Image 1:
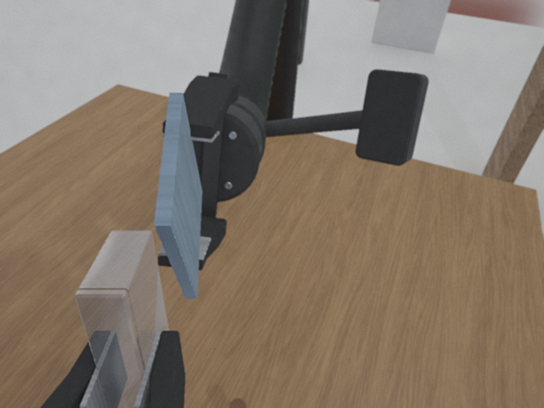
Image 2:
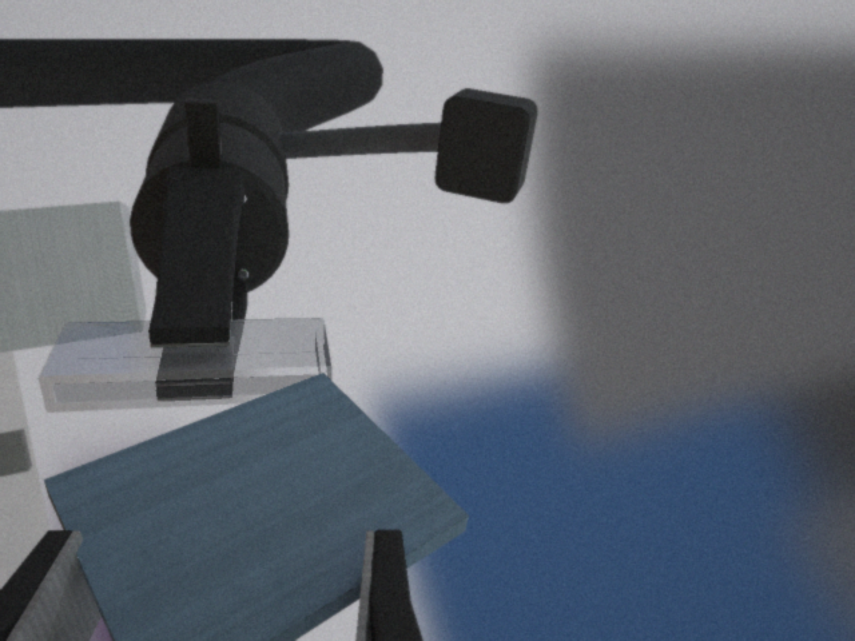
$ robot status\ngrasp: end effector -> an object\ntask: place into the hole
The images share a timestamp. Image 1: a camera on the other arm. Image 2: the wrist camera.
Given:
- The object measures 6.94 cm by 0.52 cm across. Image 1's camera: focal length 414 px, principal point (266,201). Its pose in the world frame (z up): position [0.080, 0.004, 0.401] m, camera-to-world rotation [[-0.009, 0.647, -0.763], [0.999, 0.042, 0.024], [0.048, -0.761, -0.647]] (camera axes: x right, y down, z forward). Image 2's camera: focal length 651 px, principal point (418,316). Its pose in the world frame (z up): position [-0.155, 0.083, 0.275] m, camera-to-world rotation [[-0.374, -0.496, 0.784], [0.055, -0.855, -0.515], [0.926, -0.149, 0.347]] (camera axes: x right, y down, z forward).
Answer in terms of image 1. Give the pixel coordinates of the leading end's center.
(179,269)
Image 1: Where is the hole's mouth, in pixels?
(149,324)
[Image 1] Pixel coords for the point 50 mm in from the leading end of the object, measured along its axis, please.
(187,164)
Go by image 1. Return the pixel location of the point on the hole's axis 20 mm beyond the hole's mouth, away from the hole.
(162,284)
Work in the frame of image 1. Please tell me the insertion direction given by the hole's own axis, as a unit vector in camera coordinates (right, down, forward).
[0.00, 0.50, -0.86]
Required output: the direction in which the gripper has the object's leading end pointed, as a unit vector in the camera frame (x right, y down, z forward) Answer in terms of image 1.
[0.04, 0.85, -0.53]
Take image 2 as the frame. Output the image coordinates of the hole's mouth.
(193,388)
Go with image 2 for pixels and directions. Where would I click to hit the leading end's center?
(201,426)
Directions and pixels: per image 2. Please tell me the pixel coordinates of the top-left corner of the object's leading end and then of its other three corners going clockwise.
(43,479), (323,372), (322,386), (48,495)
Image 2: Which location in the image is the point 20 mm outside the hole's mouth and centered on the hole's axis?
(187,436)
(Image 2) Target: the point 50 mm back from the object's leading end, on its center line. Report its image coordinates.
(310,574)
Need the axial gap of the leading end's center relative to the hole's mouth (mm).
23.8 mm
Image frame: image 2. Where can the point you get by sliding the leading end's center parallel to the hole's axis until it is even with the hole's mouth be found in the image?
(208,369)
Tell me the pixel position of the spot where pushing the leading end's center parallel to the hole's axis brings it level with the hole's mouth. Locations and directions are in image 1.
(166,315)
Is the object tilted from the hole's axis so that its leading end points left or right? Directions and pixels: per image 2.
left
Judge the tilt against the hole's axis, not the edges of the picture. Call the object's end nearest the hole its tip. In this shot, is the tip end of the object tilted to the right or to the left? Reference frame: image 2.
It's tilted to the left.
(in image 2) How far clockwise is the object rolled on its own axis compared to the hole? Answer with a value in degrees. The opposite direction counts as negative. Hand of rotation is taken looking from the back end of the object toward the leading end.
-1
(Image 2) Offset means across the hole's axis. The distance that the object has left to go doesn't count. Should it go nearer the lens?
No
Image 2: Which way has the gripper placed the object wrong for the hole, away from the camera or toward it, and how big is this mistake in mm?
Toward the camera, 6.8 mm.
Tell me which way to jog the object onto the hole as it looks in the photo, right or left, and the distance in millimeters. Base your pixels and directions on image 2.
Left, 3.1 millimeters
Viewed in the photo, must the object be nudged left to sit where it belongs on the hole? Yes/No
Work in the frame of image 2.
Yes
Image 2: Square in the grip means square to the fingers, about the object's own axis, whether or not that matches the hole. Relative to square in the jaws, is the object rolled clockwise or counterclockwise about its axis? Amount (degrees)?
clockwise, 9°
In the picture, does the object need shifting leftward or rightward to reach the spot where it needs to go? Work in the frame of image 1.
It needs shifting leftward.
